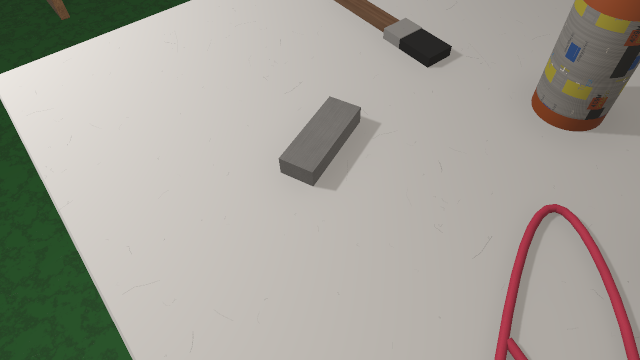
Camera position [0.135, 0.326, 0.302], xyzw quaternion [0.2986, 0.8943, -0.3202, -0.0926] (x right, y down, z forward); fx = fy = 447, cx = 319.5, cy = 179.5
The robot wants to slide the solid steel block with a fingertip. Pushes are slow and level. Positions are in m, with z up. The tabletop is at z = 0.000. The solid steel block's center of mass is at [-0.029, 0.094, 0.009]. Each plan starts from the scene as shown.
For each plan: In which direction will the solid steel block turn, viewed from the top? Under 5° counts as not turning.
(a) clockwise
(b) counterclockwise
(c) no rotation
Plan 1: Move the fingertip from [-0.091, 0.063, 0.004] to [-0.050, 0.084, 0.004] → c
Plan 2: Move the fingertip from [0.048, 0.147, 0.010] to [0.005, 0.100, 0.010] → a
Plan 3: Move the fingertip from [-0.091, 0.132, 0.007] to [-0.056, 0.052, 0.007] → b
